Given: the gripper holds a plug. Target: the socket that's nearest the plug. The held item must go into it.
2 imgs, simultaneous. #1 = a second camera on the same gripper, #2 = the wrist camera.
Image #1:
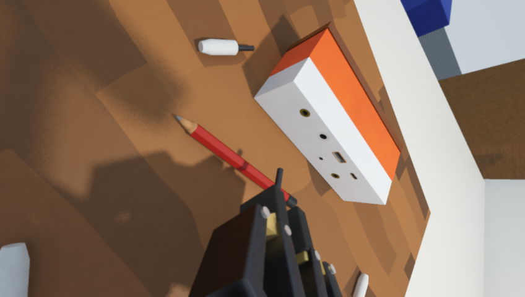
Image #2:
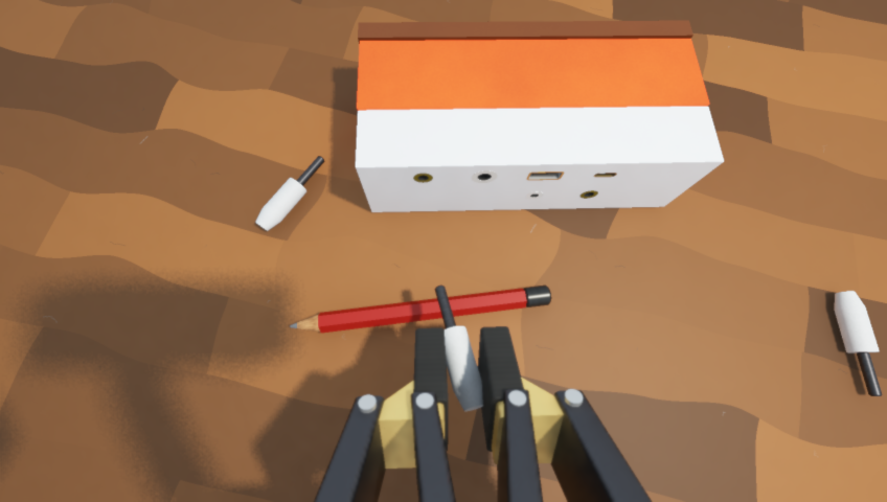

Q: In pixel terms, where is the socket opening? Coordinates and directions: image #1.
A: (304, 112)

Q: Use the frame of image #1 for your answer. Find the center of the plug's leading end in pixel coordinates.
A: (280, 168)

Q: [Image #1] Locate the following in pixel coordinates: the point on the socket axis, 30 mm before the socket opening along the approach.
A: (286, 145)

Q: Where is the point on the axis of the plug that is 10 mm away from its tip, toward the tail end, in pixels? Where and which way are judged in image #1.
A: (278, 183)

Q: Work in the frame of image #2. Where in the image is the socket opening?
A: (423, 177)

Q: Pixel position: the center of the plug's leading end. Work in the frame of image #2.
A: (439, 286)

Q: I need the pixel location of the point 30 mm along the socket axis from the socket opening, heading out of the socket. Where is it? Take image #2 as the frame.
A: (424, 248)

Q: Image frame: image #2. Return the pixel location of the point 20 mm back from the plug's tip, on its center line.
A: (453, 337)

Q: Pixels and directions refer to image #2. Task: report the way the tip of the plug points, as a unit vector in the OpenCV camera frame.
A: [-0.25, -0.84, 0.49]

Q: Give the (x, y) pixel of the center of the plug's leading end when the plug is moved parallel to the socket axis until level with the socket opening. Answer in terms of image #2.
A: (436, 179)

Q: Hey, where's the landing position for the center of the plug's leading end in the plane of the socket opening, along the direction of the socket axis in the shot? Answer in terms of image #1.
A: (307, 118)

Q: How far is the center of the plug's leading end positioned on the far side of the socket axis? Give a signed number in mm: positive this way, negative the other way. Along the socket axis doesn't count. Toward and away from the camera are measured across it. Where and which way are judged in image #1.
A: 4.1

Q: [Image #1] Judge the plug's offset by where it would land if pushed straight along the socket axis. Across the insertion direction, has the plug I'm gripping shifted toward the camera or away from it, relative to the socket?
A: It has shifted away from the camera.

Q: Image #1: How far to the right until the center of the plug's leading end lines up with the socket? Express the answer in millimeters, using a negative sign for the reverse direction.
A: -3.7

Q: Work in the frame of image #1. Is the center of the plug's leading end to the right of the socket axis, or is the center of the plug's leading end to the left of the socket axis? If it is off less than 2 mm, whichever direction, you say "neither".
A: right

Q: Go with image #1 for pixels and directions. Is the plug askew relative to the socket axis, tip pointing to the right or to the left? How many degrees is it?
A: 18° left
